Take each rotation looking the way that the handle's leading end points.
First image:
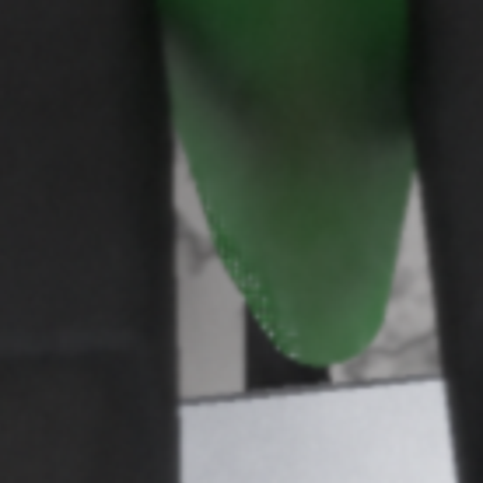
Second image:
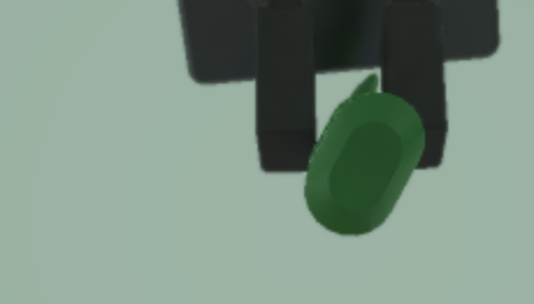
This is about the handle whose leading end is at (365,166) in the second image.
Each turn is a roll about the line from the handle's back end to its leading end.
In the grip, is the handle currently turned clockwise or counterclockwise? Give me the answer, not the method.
counterclockwise
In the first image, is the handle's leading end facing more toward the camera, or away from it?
away
